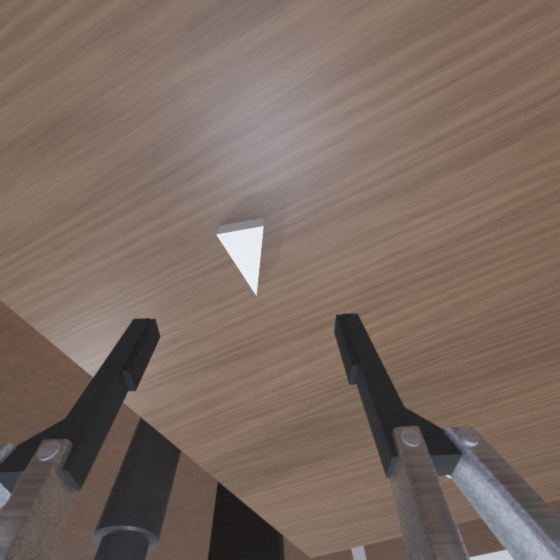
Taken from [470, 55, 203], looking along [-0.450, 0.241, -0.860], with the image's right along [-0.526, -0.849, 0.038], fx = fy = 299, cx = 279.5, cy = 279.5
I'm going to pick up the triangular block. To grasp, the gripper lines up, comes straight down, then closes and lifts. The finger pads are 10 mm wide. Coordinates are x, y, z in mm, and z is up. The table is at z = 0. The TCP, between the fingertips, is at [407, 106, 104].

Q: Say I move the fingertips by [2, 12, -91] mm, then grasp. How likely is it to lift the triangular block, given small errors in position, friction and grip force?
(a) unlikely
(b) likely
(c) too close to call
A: b

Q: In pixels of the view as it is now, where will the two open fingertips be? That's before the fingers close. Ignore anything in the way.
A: [185, 247] and [292, 245]

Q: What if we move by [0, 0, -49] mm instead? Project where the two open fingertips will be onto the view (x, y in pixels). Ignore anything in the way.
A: [186, 270] and [317, 268]

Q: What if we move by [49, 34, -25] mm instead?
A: [39, 252] and [207, 249]

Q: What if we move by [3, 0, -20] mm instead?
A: [167, 295] and [323, 291]

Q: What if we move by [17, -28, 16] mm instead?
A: [170, 287] and [396, 282]

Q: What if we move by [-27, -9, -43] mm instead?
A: [226, 303] and [353, 300]

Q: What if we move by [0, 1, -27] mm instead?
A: [174, 292] and [322, 289]

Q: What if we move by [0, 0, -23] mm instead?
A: [173, 296] and [325, 293]

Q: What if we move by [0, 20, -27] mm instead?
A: [145, 310] and [289, 306]
